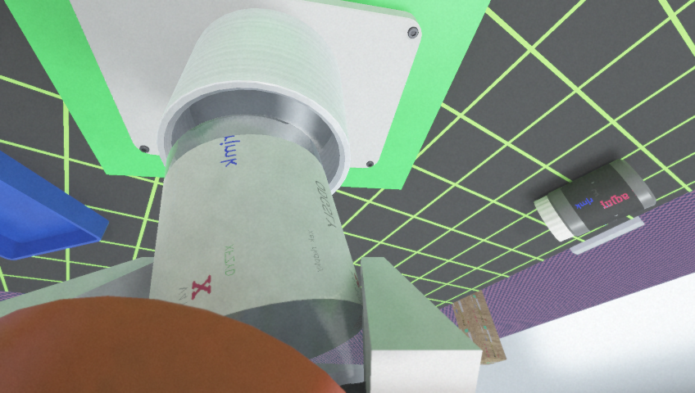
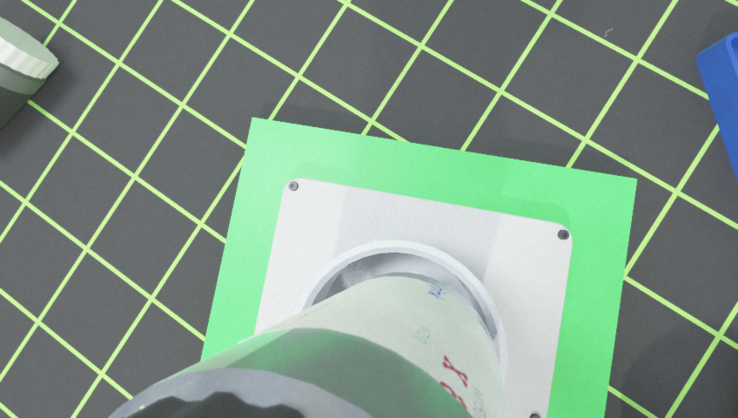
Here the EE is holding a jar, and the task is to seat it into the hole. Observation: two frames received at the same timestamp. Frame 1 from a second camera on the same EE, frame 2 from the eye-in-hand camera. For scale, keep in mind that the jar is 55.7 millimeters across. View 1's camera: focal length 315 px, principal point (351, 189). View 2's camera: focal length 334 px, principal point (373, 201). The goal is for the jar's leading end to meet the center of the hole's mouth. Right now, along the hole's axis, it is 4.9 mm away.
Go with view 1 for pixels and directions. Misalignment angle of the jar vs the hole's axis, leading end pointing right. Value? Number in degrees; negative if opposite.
-10.1
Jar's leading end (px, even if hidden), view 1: (248, 171)
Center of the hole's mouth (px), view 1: (260, 163)
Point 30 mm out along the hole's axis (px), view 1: (251, 226)
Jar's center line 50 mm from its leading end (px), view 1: (261, 292)
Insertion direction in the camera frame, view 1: [-0.09, -0.77, 0.63]
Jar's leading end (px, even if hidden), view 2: (405, 359)
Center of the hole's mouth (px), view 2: (394, 350)
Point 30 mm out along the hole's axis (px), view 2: (391, 394)
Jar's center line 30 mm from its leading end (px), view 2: (382, 408)
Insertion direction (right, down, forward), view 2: [0.09, 0.08, 0.99]
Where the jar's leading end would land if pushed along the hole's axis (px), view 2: (405, 354)
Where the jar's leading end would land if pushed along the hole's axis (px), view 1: (250, 162)
